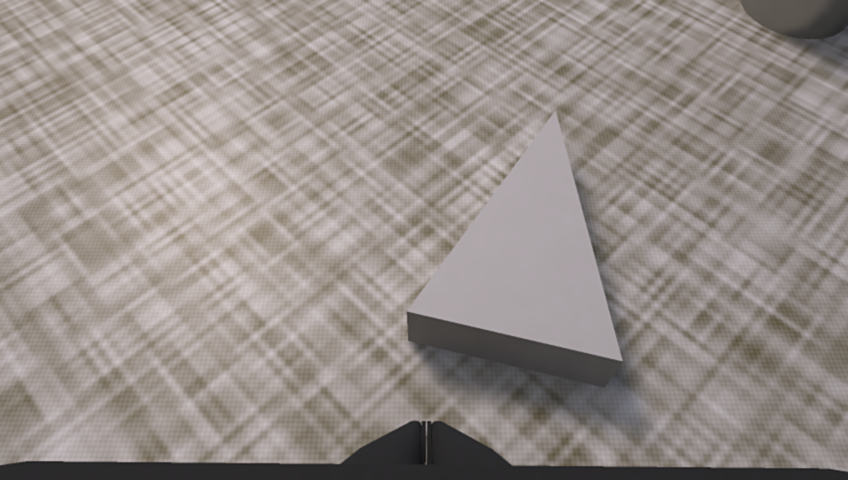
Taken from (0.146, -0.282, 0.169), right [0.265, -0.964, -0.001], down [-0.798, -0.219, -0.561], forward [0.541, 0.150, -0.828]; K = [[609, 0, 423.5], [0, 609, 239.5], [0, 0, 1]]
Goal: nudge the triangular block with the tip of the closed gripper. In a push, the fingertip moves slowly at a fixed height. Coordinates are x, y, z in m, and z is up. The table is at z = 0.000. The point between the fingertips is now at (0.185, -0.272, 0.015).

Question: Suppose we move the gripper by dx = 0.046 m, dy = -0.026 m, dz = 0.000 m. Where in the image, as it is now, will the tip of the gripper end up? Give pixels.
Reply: (558, 315)

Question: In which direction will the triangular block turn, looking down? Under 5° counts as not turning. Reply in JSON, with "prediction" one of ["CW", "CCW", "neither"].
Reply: {"prediction": "CCW"}
